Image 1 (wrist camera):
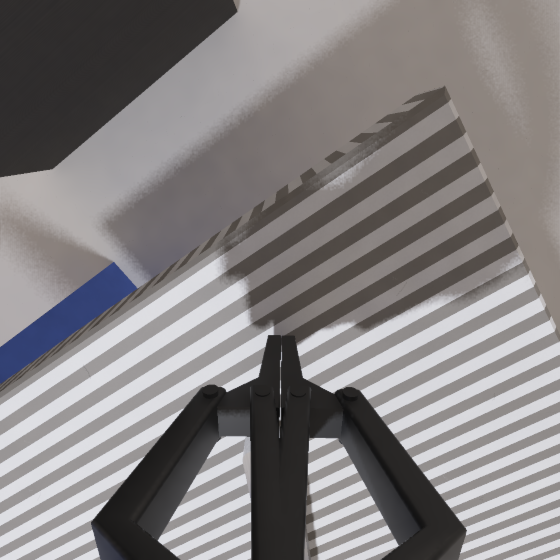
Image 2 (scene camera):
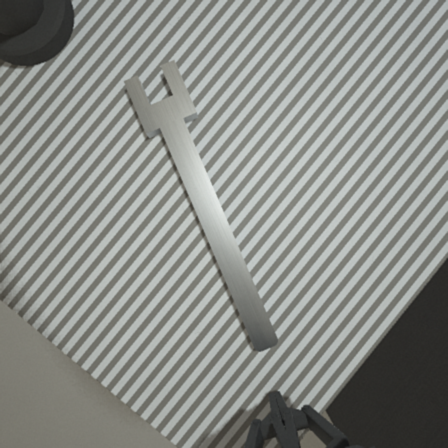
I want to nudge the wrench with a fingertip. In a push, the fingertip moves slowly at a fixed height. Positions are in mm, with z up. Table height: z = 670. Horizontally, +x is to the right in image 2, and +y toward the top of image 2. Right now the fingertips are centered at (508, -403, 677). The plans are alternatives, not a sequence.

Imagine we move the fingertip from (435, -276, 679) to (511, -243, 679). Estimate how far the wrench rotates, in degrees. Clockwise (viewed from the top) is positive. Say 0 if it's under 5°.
-30

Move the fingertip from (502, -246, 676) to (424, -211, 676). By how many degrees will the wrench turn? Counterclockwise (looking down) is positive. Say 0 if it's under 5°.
0

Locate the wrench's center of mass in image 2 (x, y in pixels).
(203, 196)
